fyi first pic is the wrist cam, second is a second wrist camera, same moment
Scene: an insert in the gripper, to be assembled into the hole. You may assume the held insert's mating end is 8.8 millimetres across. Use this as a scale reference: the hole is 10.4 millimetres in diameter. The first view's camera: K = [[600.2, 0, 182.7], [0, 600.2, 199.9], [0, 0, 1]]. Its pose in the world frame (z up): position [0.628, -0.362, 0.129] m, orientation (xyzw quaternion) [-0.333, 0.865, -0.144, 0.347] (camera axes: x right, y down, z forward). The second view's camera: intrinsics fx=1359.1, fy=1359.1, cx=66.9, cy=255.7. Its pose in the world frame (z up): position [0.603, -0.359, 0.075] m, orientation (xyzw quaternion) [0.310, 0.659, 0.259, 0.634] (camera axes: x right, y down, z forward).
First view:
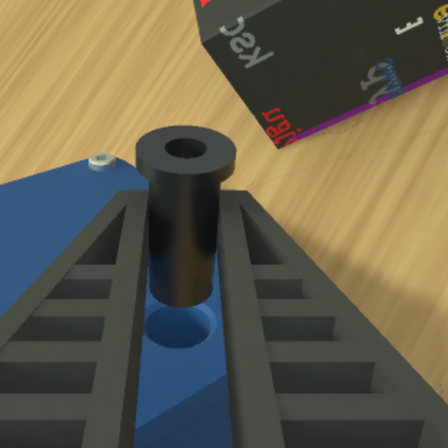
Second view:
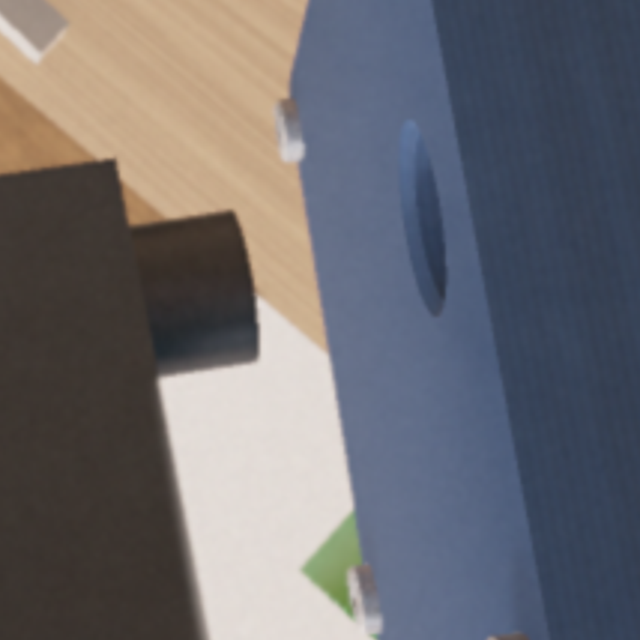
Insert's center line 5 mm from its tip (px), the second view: [155, 300]
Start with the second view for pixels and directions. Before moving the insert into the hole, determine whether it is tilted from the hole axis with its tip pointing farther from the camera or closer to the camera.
Farther
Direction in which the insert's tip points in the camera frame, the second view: [0.99, -0.15, 0.02]
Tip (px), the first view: [181, 285]
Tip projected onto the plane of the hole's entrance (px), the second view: [445, 258]
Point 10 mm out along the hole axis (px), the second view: [254, 242]
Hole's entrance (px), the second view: [421, 218]
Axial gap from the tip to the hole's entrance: 11.4 mm
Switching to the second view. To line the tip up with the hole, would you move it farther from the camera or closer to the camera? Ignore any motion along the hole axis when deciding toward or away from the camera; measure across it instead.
Farther
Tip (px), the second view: [243, 286]
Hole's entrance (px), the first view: [178, 321]
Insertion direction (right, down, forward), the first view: [0.00, 0.88, 0.48]
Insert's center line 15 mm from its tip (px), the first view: [184, 193]
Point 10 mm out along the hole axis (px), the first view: [177, 268]
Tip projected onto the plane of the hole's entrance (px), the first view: [181, 348]
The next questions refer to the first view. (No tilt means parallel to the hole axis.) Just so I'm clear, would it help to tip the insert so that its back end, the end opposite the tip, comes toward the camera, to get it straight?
No
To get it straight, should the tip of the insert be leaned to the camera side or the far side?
Lean it 5° to the camera side.
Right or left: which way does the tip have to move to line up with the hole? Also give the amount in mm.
0.4 mm left
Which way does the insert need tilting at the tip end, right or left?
Right
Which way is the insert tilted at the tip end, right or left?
Left
